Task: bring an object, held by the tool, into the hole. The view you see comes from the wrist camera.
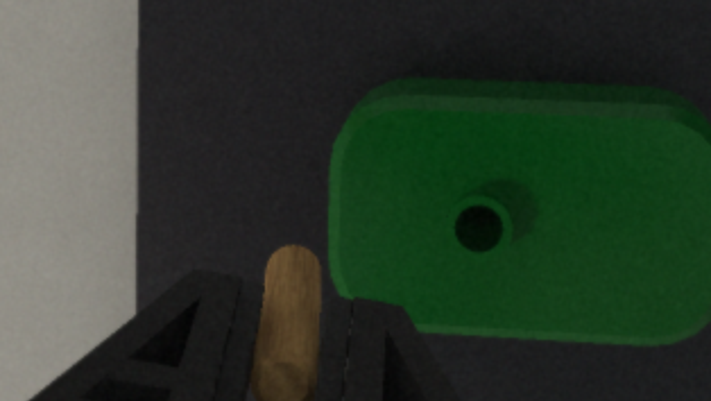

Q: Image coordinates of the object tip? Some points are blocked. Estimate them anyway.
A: (293, 269)
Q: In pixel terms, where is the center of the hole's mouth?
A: (478, 228)
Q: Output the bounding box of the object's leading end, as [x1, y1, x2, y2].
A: [274, 250, 313, 288]
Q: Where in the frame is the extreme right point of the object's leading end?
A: (313, 269)
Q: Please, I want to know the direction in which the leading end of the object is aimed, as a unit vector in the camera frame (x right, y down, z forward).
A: [0.04, -0.13, 0.99]
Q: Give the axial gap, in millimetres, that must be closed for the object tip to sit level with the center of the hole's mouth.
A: Hard to tell when looking along the axis: roughly 58 to 83 mm. A look from the side would settle it.
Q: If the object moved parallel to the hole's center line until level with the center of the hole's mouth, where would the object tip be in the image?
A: (348, 162)
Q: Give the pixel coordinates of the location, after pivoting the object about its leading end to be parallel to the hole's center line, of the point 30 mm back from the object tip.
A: (250, 354)
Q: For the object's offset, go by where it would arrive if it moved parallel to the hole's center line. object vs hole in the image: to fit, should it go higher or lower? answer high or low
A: low
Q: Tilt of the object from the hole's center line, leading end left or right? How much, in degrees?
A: Left, 6°
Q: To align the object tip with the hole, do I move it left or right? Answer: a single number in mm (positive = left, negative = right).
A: -19
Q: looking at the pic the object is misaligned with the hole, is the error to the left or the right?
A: to the left
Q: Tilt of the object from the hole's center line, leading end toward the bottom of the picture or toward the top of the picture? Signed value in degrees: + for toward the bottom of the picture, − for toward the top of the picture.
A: -1
